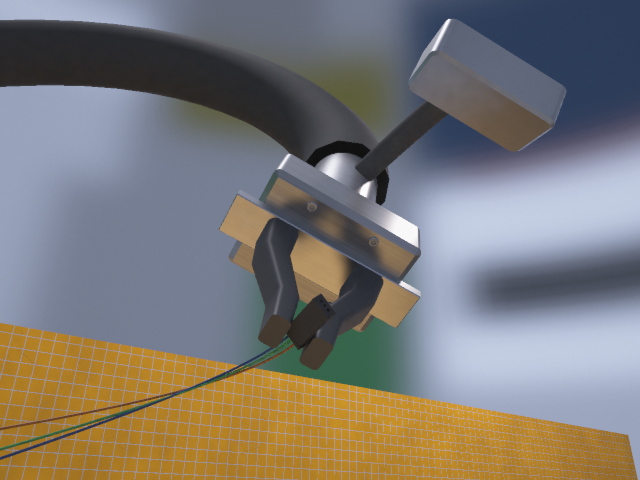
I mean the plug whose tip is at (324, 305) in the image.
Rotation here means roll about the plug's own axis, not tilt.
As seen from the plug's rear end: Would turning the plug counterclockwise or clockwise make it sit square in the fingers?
Clockwise
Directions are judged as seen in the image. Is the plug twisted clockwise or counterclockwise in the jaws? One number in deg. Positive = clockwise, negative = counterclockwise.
+29
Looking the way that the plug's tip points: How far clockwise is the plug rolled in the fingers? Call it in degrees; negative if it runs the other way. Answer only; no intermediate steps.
-29
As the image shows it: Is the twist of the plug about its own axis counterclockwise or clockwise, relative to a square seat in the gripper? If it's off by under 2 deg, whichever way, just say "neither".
Clockwise
